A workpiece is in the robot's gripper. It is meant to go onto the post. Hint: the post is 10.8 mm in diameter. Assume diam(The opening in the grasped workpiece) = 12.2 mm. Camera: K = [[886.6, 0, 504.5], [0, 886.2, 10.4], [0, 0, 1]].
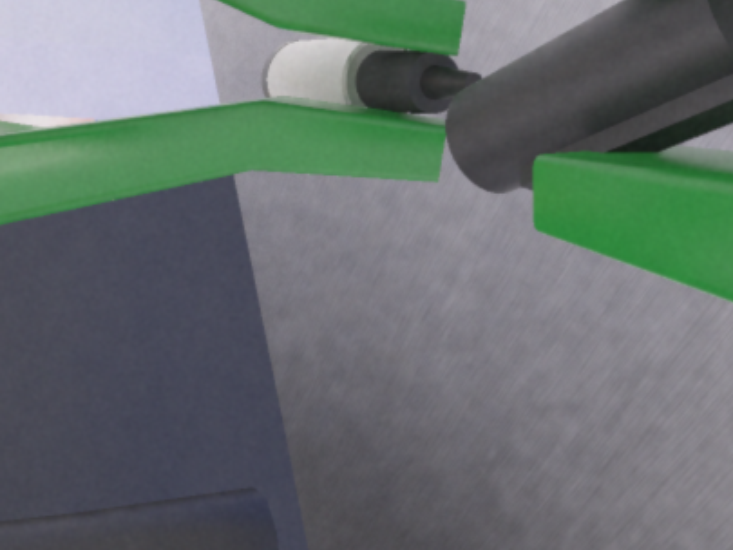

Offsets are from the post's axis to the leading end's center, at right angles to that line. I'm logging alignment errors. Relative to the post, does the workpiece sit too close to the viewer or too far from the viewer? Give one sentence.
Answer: It sits too close to the viewer.
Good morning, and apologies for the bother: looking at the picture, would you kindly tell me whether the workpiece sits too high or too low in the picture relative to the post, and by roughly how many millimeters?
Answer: Too low, by 7 mm
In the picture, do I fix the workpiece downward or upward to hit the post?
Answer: Fix it upward in the picture.
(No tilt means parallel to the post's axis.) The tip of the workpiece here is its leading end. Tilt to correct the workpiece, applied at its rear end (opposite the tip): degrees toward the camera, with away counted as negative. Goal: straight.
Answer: 6°
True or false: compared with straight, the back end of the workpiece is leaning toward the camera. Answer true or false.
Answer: false
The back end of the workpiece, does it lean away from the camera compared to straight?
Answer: Yes
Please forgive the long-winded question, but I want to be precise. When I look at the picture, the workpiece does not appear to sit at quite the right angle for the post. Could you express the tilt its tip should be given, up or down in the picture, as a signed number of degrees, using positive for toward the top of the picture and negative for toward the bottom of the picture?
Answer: +22°
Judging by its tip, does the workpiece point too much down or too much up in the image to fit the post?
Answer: down
